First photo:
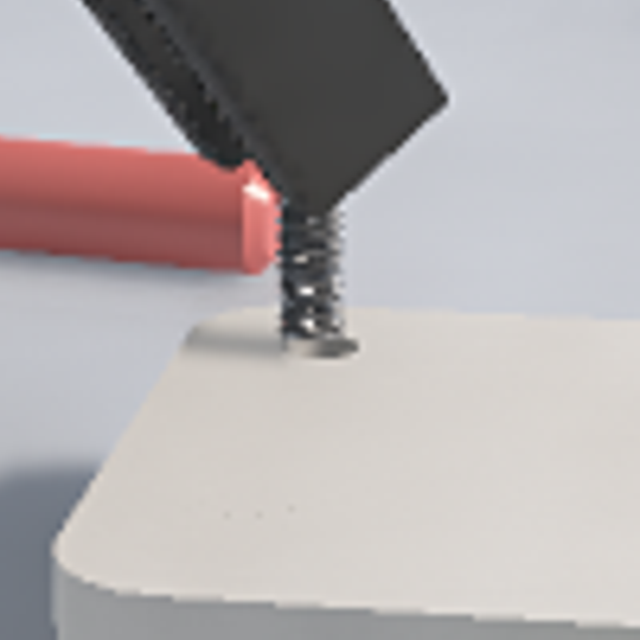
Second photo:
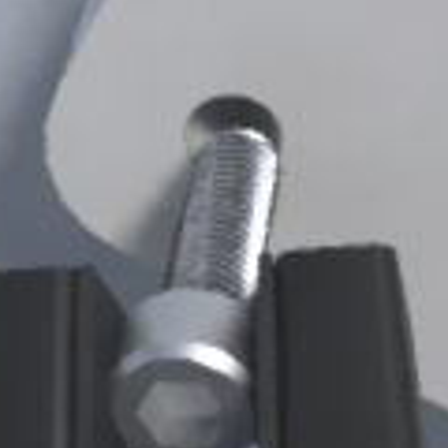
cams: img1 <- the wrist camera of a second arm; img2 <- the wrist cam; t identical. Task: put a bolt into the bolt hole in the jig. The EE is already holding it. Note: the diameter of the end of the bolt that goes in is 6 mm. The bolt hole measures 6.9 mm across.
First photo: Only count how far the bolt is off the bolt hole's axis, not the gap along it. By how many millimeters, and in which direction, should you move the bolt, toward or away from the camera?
0.9 mm away from the camera
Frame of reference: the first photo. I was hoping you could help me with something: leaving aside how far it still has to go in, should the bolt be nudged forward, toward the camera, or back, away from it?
back
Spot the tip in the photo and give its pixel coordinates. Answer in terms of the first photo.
(311, 332)
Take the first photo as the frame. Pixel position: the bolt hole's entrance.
(320, 346)
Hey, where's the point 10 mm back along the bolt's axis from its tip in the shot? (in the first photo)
(309, 221)
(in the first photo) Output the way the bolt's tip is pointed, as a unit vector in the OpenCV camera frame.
[0.02, 0.93, 0.36]
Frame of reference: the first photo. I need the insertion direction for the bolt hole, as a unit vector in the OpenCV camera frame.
[0.00, 0.92, 0.39]
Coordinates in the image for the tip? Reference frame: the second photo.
(239, 164)
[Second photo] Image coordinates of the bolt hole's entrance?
(232, 139)
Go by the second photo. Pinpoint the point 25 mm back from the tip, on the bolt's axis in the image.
(188, 389)
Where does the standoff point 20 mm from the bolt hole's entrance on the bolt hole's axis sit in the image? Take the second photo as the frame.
(204, 307)
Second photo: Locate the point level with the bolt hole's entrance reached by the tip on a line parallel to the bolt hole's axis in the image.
(241, 152)
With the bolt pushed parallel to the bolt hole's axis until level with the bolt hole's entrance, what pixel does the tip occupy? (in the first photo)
(310, 349)
